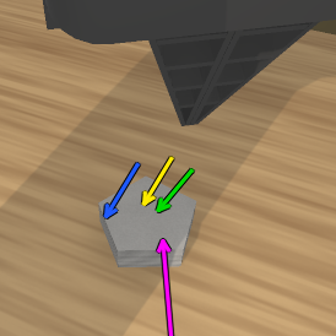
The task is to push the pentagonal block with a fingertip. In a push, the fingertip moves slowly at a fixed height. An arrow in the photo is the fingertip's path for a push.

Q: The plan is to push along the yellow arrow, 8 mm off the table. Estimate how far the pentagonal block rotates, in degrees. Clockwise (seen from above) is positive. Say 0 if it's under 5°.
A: -19
